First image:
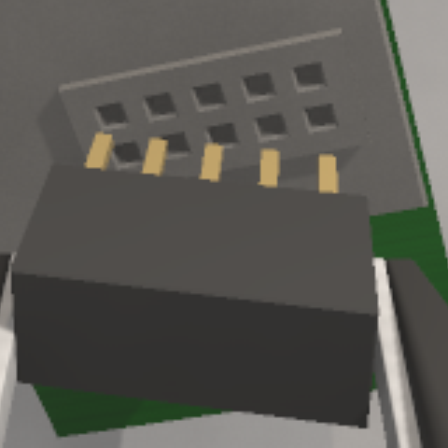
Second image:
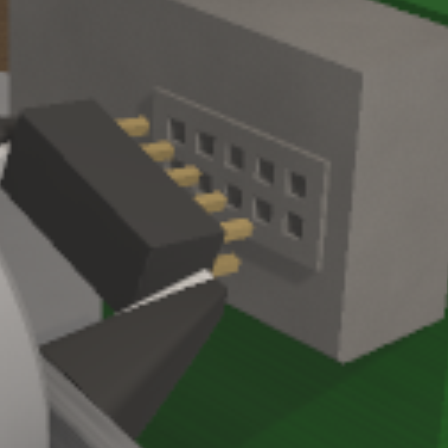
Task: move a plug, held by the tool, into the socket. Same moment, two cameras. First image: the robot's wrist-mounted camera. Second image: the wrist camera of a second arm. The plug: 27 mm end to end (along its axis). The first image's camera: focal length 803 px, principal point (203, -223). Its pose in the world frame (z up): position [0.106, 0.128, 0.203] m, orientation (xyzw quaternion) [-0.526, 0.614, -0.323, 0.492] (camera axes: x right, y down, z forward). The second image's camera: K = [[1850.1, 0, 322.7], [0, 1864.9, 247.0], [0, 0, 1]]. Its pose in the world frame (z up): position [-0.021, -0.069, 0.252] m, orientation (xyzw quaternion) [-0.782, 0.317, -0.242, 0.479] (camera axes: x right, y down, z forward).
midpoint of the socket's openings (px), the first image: (215, 117)
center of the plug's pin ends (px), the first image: (213, 174)
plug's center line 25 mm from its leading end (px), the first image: (190, 335)
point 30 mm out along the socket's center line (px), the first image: (209, 295)
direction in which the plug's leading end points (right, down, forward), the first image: [0.12, -0.27, 0.96]
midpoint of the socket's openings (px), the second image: (233, 177)
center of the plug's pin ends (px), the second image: (189, 192)
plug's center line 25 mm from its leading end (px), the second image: (79, 214)
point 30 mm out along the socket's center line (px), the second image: (112, 218)
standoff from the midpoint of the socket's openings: 11.3 mm
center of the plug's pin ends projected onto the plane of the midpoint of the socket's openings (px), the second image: (233, 177)
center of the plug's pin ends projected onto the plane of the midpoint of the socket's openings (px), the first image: (215, 117)

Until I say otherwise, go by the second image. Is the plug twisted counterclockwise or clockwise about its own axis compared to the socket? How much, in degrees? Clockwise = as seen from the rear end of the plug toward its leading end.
clockwise, 16°

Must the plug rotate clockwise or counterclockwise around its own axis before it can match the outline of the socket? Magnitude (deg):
counterclockwise, 16°

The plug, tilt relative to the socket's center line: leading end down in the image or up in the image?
down

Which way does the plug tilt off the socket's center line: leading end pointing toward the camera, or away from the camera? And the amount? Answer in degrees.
0°
